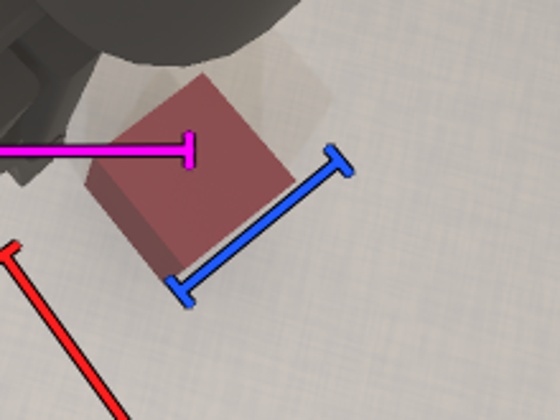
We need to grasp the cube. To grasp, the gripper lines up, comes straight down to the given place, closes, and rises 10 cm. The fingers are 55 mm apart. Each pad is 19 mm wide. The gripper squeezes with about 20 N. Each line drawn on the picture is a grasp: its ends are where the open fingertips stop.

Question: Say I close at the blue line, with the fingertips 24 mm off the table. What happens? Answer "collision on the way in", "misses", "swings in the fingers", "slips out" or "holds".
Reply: holds
